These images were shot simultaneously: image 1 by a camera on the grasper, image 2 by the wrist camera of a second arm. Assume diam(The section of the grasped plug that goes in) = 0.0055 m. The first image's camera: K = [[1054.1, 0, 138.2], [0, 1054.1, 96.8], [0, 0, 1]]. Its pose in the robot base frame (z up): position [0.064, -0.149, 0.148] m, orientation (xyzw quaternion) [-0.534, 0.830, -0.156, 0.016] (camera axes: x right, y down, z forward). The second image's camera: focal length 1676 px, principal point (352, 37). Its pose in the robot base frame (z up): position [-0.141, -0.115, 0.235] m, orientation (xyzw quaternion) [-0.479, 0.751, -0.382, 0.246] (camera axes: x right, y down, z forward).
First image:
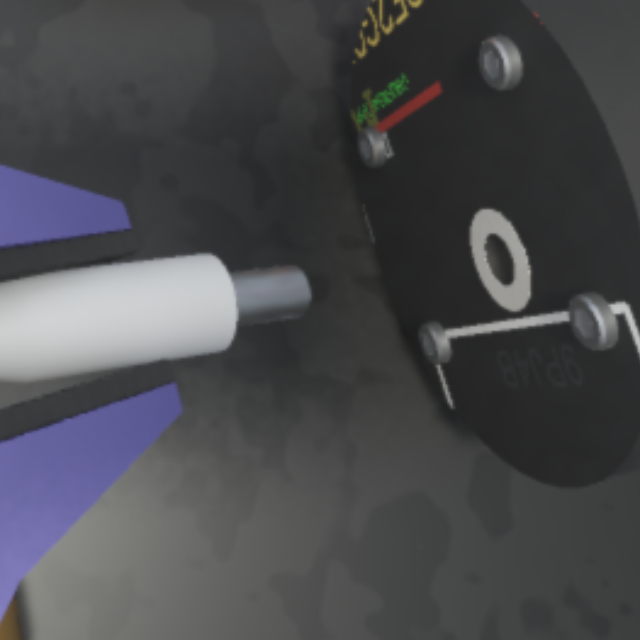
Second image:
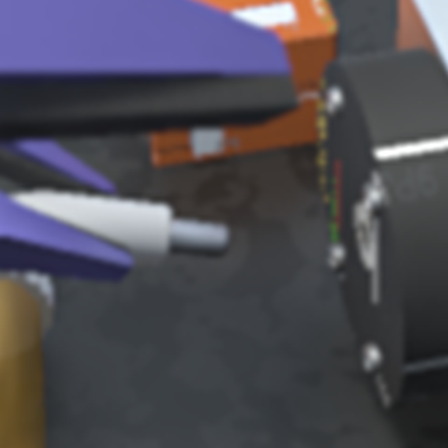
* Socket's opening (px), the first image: (499, 259)
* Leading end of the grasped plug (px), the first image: (300, 290)
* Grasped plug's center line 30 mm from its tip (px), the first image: (36, 326)
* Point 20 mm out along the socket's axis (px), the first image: (335, 303)
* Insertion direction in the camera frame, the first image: [0.96, -0.21, 0.20]
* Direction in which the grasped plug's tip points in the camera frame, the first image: [0.90, -0.03, 0.44]
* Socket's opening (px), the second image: (365, 236)
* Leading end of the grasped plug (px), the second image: (226, 242)
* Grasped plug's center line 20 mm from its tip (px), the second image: (110, 229)
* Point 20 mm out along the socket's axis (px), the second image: (251, 255)
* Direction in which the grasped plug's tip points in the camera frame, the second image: [0.95, 0.14, 0.28]
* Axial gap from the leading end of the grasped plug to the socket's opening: 23.9 mm
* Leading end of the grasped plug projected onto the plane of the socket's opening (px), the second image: (361, 219)
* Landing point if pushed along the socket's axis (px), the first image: (500, 237)
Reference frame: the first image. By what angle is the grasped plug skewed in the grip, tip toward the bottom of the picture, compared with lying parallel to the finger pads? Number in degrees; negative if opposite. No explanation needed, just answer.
7
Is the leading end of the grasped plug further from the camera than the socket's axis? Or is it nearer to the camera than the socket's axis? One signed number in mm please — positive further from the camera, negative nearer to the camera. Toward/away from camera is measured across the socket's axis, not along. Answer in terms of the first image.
-1.8
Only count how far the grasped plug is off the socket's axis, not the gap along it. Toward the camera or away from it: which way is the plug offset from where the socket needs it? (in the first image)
Toward
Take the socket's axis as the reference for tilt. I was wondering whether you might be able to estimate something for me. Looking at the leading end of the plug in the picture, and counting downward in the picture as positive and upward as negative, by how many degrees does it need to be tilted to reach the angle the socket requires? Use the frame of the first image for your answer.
-5°
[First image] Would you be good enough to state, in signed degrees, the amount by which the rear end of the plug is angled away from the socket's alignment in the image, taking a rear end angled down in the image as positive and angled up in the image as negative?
-5°
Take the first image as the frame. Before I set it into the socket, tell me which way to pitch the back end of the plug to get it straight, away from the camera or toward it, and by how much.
Away from the camera by 17°
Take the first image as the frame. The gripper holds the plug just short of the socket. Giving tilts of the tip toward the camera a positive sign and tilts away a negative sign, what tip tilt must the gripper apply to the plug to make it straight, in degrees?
+17°
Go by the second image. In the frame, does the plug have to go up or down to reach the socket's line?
It has to go down in the frame.
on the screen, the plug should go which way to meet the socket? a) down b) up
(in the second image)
a
